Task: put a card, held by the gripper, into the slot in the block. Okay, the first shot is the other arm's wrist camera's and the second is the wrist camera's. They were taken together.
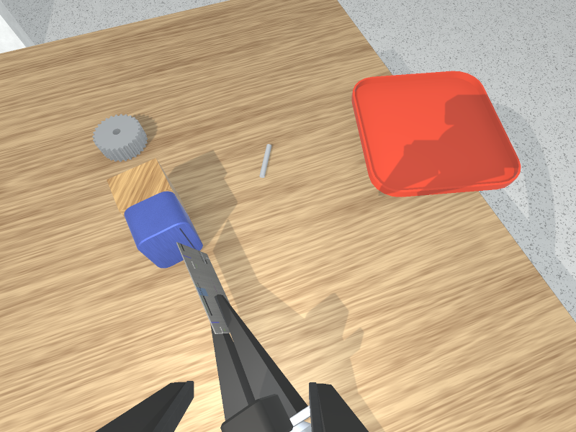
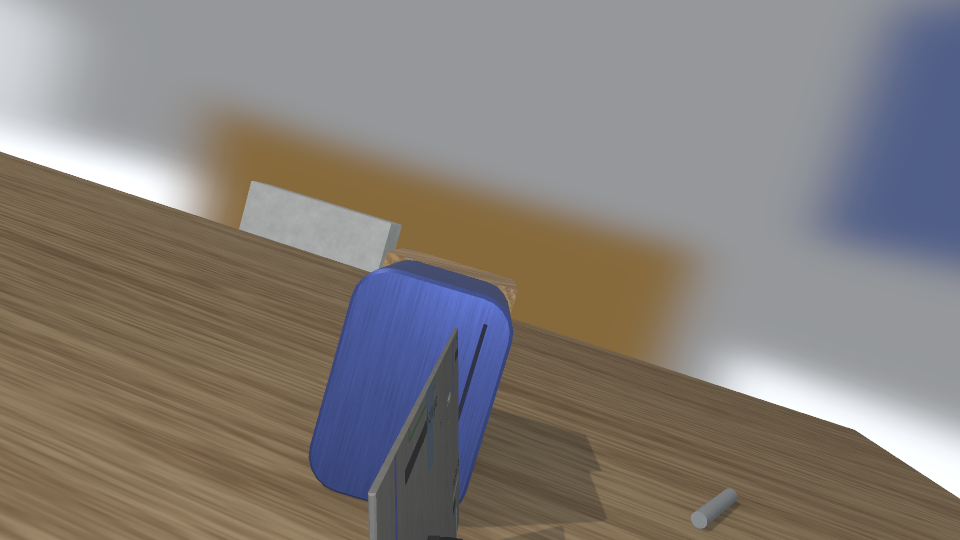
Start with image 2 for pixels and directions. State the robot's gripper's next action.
Roll the card 16.5° clockwise, as seen from its tail end. Then guide it straight in.
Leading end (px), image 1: (192, 248)
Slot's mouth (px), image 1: (188, 240)
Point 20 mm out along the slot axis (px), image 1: (196, 257)
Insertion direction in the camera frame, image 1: [-0.50, -0.77, 0.40]
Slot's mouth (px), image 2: (458, 413)
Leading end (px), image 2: (457, 426)
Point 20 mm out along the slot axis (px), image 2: (453, 441)
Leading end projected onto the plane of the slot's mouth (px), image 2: (459, 413)
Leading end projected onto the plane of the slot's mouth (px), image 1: (188, 240)
